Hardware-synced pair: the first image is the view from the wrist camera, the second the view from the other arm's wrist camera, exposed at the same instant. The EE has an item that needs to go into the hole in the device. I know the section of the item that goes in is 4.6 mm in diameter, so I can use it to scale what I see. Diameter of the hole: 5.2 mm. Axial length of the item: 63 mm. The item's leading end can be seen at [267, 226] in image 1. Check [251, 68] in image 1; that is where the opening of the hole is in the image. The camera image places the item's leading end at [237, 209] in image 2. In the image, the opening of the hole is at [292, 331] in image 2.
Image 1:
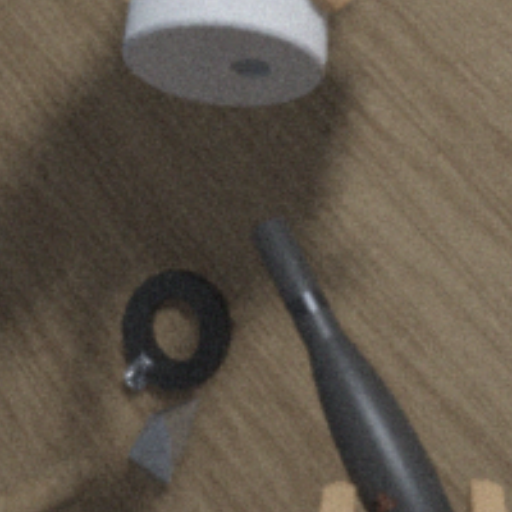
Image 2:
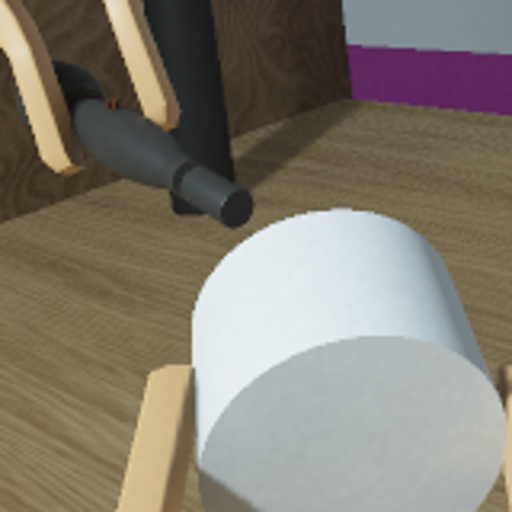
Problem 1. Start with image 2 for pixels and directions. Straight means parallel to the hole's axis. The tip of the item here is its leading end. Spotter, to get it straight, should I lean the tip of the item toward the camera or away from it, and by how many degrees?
Away from the camera, 9.9°

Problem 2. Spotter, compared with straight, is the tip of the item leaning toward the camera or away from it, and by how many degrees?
Toward the camera, 9.9°

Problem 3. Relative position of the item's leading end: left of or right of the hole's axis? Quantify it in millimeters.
left, 3.7 mm
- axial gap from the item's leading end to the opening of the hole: 21.2 mm

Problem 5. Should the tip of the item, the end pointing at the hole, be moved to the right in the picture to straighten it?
No
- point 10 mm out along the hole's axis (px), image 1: [245, 141]
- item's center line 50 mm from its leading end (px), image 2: [72, 109]
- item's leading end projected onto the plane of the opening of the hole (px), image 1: [278, 65]
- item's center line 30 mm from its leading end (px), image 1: [387, 463]
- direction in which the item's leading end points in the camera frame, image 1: [-0.49, -0.82, 0.30]
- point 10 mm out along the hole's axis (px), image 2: [280, 264]
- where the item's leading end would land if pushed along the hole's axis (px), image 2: [254, 340]
